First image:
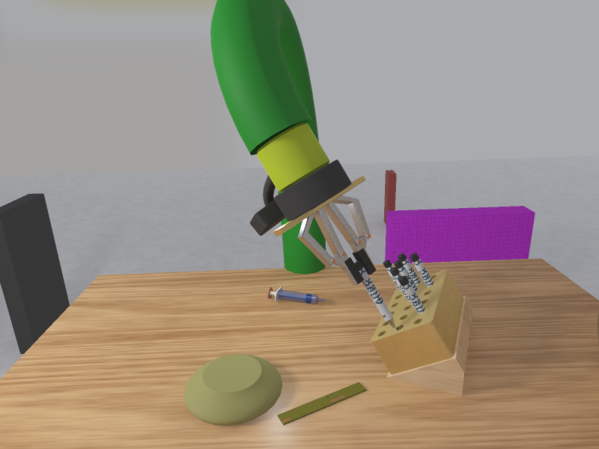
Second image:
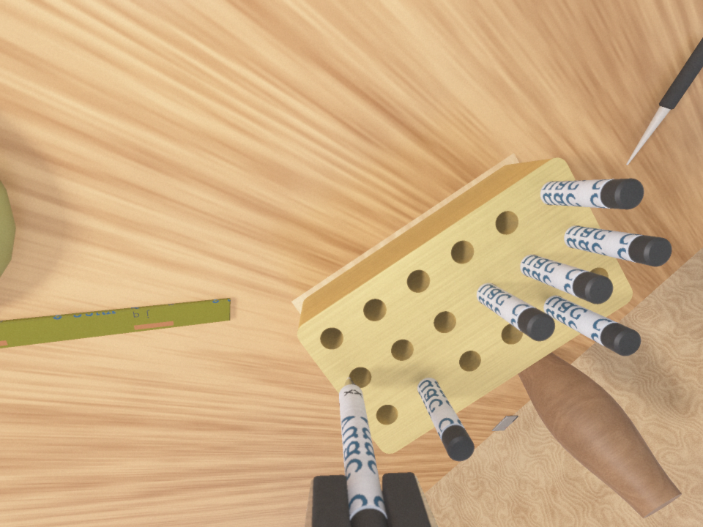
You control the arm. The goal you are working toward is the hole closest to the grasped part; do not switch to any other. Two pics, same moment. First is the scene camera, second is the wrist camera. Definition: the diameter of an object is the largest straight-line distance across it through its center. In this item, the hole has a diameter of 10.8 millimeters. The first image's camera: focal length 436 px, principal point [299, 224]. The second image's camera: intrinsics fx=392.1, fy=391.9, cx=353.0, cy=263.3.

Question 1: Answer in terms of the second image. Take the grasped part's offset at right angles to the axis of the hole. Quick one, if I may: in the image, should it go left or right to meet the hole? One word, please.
right
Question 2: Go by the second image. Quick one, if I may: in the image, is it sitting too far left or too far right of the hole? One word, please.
left
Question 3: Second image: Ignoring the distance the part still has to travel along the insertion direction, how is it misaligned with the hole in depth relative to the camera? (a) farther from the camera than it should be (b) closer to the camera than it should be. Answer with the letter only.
b
